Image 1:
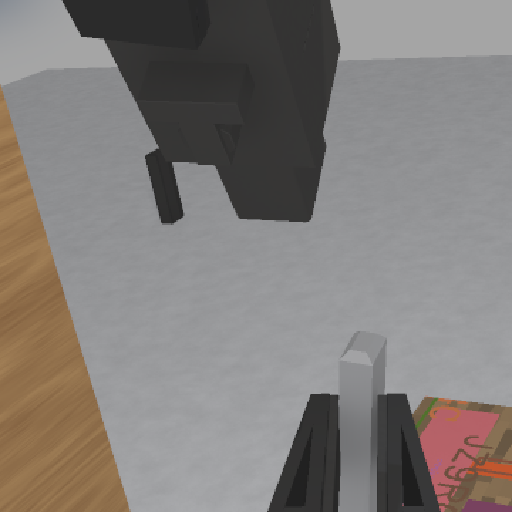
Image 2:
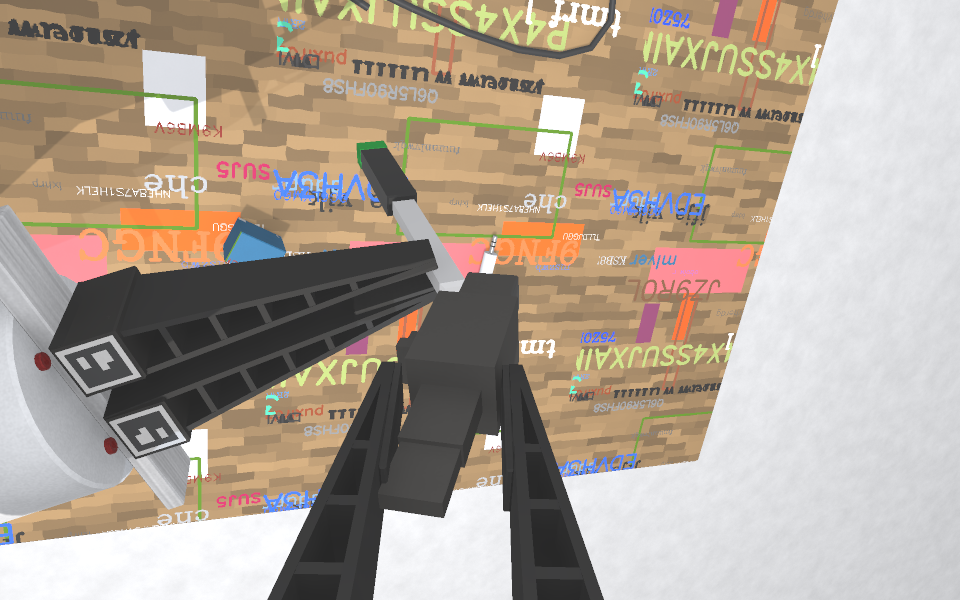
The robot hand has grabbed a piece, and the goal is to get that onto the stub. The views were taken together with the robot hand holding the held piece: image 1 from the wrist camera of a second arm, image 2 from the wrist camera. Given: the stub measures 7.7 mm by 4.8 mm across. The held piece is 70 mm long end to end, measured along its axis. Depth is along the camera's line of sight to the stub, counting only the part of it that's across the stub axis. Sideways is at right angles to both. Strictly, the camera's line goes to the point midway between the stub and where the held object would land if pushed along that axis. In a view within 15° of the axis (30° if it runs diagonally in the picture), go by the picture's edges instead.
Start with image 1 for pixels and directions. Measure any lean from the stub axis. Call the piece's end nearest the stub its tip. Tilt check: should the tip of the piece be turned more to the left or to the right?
left

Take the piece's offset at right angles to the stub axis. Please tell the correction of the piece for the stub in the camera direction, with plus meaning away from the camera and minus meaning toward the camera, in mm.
-7.2 mm

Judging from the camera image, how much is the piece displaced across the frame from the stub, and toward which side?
11.0 mm toward the left

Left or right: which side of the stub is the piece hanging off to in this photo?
left

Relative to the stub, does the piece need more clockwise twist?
Yes.

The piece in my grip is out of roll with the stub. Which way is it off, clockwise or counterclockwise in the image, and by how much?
Counterclockwise, by 5°.

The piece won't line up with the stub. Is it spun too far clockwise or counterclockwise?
It's spun 5° too far counterclockwise.

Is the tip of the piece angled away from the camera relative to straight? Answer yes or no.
yes

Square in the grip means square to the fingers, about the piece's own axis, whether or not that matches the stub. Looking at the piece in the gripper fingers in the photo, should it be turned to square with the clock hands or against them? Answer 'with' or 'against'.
with
